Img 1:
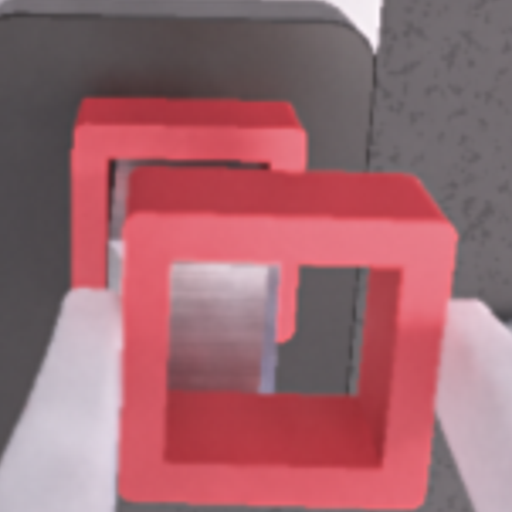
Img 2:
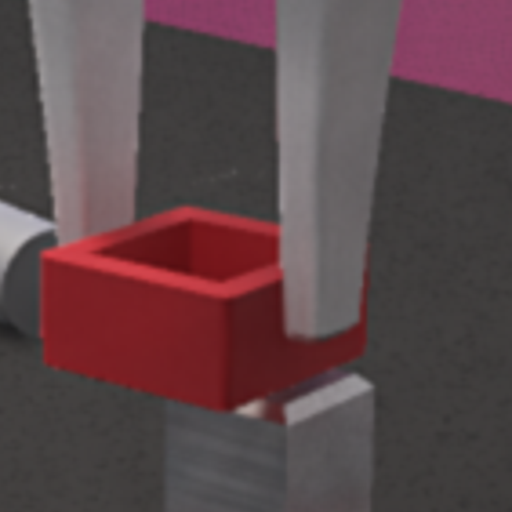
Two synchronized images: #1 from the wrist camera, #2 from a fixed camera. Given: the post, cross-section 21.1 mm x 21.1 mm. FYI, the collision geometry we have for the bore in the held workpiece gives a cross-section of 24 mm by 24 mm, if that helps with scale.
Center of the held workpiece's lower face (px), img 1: (265, 303)
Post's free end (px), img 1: (193, 329)
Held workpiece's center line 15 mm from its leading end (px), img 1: (278, 361)
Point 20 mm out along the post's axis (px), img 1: (200, 411)
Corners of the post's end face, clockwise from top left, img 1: (125, 262), (267, 266), (259, 393), (122, 390)
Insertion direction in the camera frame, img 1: [0.01, -0.31, 0.95]
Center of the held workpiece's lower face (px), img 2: (204, 359)
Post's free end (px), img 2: (270, 377)
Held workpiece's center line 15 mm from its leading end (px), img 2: (205, 258)
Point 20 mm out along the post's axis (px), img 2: (273, 242)
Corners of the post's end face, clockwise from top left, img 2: (185, 379), (257, 350), (355, 374), (284, 405)
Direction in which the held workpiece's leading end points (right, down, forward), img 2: [0.03, 0.95, 0.31]
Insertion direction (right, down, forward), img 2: [0.03, 0.95, 0.31]
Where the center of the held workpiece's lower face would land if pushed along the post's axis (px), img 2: (203, 373)
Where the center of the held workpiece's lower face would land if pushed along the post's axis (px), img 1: (263, 296)
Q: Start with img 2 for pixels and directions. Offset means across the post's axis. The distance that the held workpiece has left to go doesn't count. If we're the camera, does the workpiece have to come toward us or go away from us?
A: toward us
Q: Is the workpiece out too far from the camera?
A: Yes
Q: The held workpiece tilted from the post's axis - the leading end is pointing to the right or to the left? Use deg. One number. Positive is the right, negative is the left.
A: 0
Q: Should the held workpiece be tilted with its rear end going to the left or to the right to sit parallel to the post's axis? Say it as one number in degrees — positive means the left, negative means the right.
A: 0
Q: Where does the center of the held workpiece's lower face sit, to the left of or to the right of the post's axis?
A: Left
